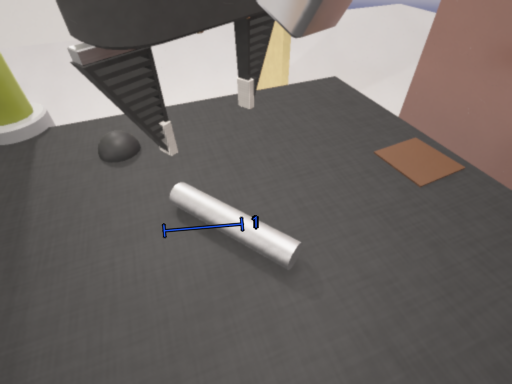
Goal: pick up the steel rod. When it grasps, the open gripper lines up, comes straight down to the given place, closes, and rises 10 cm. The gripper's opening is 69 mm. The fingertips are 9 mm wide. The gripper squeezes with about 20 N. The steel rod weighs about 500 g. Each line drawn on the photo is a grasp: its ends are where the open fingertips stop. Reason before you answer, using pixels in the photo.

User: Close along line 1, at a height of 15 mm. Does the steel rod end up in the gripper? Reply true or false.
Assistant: Open fingertips: [164, 230] and [242, 224]
Way in: a finger hits the steel rod at [242, 219].
Answer: false
